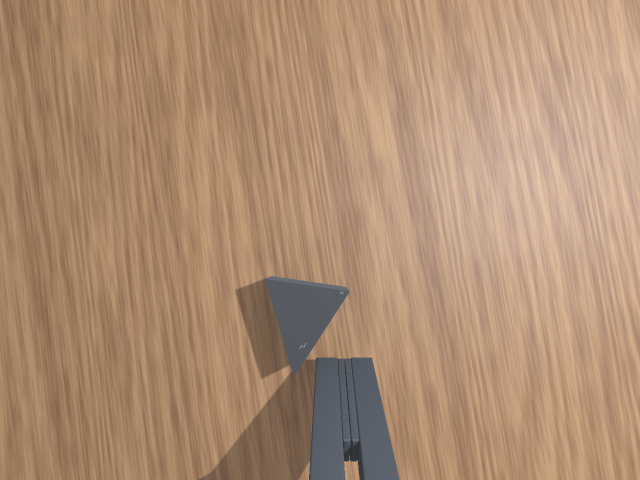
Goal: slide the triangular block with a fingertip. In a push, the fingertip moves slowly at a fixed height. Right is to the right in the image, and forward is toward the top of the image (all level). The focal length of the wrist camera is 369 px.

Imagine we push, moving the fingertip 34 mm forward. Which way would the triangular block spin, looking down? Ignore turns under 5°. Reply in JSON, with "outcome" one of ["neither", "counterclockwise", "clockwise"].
{"outcome": "counterclockwise"}
